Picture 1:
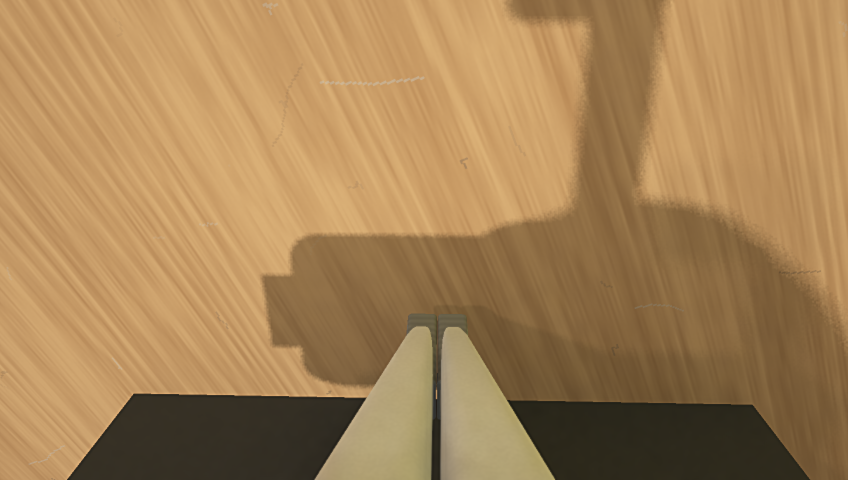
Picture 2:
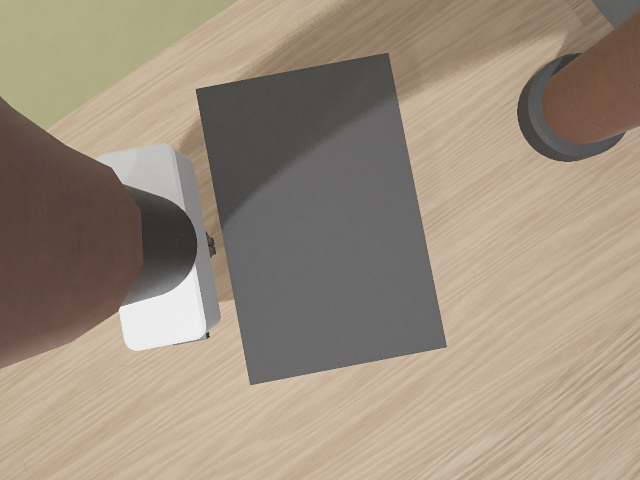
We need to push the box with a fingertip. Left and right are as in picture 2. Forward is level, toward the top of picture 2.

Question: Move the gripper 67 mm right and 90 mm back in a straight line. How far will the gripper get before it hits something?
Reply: About 25 mm
